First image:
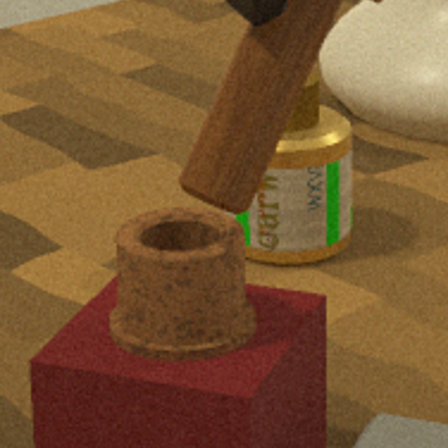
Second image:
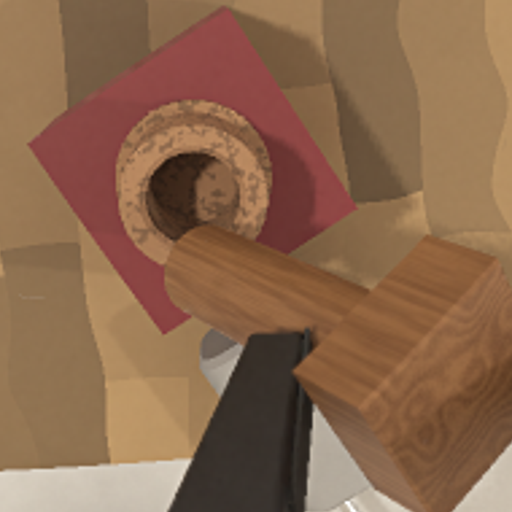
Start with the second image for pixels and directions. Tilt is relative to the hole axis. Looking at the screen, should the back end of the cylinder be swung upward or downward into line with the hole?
upward

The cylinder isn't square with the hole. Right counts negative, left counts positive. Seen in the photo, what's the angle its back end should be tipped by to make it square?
30°

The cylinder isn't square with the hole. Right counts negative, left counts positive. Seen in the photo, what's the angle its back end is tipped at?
-30°

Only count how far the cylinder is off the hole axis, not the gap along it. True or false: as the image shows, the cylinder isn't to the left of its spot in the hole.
True

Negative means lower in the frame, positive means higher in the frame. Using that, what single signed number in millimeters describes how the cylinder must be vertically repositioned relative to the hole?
+9.2 mm

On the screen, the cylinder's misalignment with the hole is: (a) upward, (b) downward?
(b) downward
